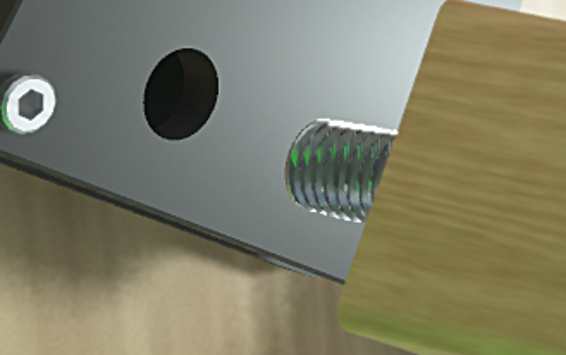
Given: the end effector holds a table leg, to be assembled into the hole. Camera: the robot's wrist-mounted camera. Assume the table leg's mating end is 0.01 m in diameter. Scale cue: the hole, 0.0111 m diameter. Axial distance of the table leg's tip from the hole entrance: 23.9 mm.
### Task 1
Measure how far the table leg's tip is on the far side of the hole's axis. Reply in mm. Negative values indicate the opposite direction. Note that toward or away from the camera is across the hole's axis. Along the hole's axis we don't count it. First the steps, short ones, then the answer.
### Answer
Tip at (314, 163), hole at (182, 94)
Gap along the axis ≈ 23.9 mm
Pushed straight in, it lands at (169, 128)
Its miss has a component of 2.8 px toward the camera
Scale that way ≈ 6.56 px/mm
Offset = 2.8 / 6.56 = 0.4 mm
Answer: -0.4
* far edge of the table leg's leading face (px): (342, 169)
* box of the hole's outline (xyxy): [143, 48, 218, 140]
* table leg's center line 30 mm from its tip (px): (549, 212)
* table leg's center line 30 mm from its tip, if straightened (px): (544, 219)
